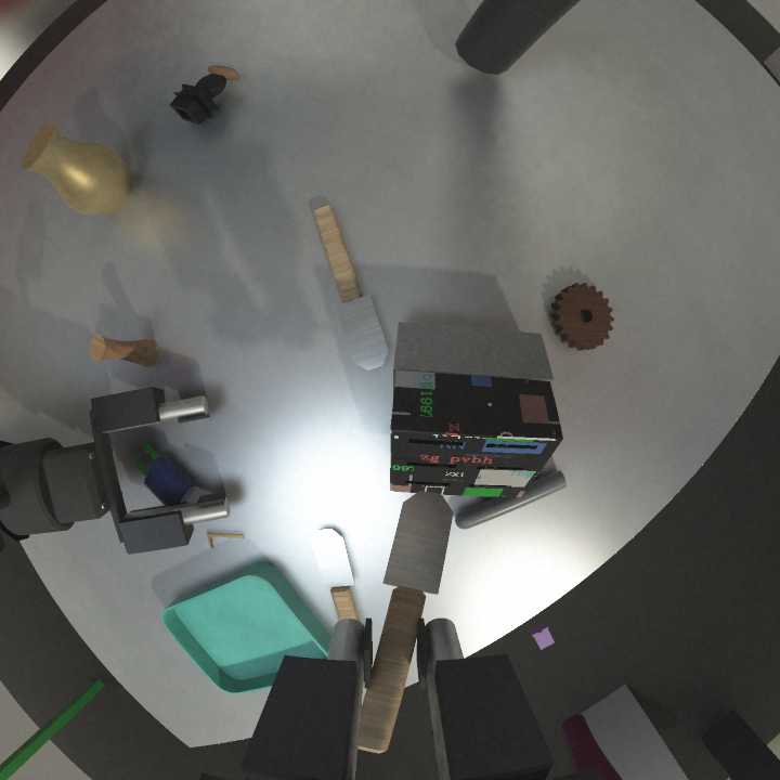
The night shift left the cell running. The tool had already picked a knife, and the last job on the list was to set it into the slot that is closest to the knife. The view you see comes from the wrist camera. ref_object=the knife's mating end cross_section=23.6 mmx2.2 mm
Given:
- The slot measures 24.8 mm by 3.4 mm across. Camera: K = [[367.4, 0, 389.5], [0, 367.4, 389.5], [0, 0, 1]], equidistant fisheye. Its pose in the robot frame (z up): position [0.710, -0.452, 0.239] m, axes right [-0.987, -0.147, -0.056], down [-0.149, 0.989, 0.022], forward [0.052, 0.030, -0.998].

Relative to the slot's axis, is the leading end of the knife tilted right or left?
right
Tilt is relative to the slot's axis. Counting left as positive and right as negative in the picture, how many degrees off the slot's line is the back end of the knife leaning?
8°
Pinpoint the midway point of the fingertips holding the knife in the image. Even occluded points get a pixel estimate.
(394, 638)
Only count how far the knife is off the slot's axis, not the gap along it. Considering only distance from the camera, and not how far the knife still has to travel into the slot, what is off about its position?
It is too close to the camera
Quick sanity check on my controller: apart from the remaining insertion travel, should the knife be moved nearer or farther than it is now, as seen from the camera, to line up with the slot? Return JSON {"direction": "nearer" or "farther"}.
{"direction": "farther"}
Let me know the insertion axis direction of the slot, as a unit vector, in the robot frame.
[0.06, -0.76, -0.65]
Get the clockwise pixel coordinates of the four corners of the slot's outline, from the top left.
(407, 461), (456, 465), (455, 468), (406, 465)
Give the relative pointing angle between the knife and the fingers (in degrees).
52
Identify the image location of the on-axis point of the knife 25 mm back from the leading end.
(420, 542)
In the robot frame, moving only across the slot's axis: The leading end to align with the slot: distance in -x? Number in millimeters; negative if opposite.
0.4
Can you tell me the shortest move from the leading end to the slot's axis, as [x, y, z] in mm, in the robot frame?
[-0.4, 3.2, -3.7]
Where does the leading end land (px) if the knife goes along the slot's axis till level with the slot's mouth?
(432, 460)
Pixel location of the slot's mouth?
(431, 465)
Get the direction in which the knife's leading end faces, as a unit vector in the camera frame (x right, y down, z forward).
[0.23, -0.75, 0.62]
